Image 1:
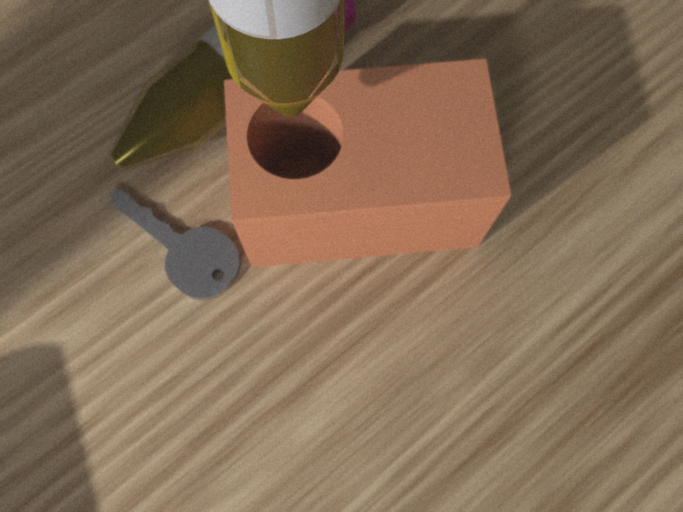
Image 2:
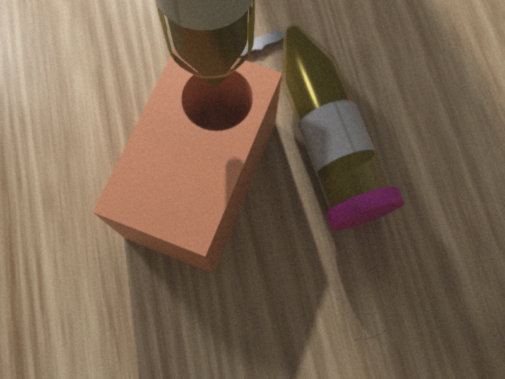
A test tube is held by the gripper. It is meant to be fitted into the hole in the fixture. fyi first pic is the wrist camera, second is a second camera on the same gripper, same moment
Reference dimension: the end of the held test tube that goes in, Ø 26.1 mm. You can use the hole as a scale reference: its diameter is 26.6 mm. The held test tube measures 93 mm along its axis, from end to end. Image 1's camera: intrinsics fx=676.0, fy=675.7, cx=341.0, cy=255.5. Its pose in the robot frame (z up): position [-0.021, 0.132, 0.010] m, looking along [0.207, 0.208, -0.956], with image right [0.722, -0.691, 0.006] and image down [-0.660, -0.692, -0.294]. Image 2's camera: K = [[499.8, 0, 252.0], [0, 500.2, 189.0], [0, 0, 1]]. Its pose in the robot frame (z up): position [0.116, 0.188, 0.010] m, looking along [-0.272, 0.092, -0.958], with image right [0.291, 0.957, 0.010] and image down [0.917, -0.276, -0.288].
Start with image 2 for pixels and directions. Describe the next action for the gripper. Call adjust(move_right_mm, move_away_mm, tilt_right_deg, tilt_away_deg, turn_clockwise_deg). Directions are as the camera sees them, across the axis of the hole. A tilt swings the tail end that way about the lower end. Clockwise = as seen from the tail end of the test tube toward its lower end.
adjust(-0.1, 0.0, 0, 0, 0)
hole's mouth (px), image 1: (295, 134)
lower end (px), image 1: (291, 105)
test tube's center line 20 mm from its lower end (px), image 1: (285, 59)
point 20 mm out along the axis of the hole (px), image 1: (290, 96)
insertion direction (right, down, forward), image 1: [-0.01, 0.29, 0.96]
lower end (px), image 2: (214, 76)
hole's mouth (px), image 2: (217, 98)
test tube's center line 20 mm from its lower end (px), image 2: (211, 43)
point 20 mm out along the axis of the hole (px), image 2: (213, 70)
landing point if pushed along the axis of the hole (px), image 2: (217, 98)
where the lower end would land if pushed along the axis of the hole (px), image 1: (295, 134)
